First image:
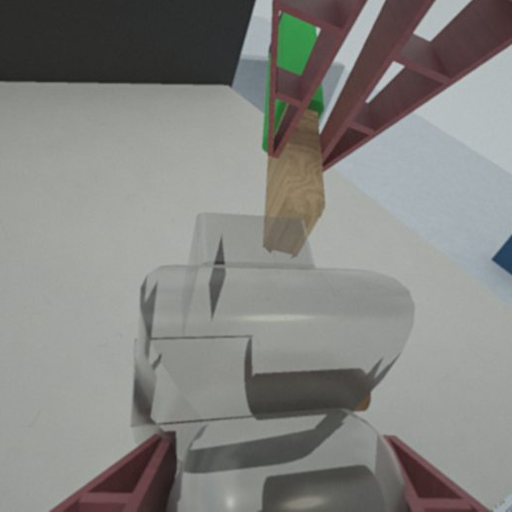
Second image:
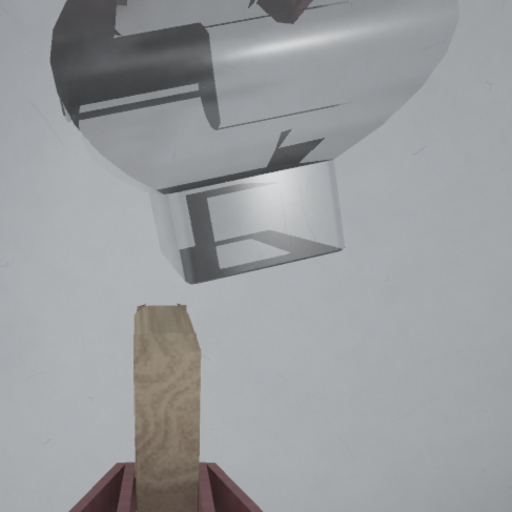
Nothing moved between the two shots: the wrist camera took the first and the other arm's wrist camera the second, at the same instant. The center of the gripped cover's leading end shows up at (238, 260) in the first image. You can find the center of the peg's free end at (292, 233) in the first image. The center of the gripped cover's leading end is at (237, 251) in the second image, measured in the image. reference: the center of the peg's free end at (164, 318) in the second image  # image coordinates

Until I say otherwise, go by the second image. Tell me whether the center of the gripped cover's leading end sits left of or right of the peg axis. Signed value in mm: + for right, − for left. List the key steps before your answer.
Leading end at (237, 251), peg at (164, 318)
Gap along the axis ≈ 9.6 mm
Pushed straight on, it lands at (235, 312)
Its miss has a component of 71.7 px right
Scale that way ≈ 6.48 px/mm
Offset = 71.7 / 6.48 = 11.1 mm
Answer: 11.1

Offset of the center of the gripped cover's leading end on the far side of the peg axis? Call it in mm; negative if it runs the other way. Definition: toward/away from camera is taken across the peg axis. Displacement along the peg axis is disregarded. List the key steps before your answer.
The second image: leading end at (237, 251), peg at (164, 318)
The first image: leading end at (238, 260), peg at (292, 233)
Let g be the gap along the axis, d the offset away from the second image's camera, and s the offset to the right in the second image
s ≈ 11.1 mm
In the second image it looks 10.1 mm out along the axis: 0.95 g + 0.31 d - 0.02 s = 10.1
In the first image it looks -11.6 mm across the axis (right is positive): -0.47 d - 0.88 s = -11.6
Solving: g = 9.6 mm, d = 3.9 mm
Answer: 3.9

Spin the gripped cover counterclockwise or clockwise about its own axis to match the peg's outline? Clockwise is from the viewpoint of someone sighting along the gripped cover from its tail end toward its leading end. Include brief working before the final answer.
Across its leading end, its midline runs from (171, 266) to (302, 237)
Matched to the peg, that would run from (171, 265) to (304, 237)
So it's rolled about 4° counterclockwise
Answer: Clockwise

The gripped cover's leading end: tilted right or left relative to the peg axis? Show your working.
Leading end at (237, 251)
30 mm back along its center line: (202, 45)
If it were straight, that would be at (244, 40)
The difference has a component of 42.6 px left
At about 7.18 px/mm, that's 42.6 / 7.18 = 5.9 mm
Its tail end leans asin(5.9 / 30) = 11° that way, so its leading end points right
Answer: Right

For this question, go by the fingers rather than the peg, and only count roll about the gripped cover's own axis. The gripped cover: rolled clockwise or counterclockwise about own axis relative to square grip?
Clockwise

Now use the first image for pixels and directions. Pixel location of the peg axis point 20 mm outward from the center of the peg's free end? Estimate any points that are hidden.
(293, 306)

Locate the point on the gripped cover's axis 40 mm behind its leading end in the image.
(264, 465)

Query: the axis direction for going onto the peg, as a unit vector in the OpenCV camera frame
[0.01, -0.72, 0.69]

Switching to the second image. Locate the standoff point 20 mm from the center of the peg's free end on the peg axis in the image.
(163, 183)

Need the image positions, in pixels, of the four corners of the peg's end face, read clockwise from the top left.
(137, 303), (185, 302), (197, 336), (136, 337)

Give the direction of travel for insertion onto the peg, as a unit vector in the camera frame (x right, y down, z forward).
[0.00, 0.98, 0.22]

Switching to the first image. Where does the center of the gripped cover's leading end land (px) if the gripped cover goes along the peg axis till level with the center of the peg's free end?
(241, 228)
